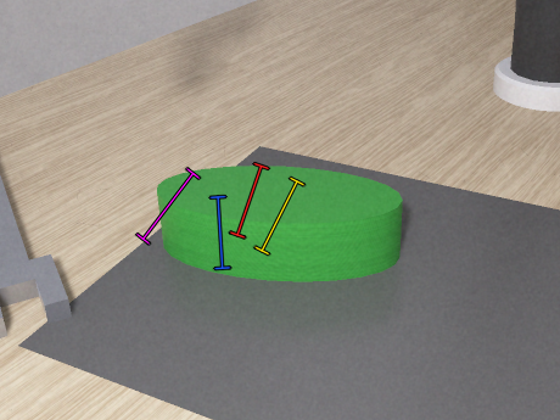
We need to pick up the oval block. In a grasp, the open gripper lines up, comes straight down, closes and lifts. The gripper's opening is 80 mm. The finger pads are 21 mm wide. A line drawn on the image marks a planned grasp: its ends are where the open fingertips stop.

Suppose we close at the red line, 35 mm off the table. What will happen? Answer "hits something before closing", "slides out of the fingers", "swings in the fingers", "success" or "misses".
success
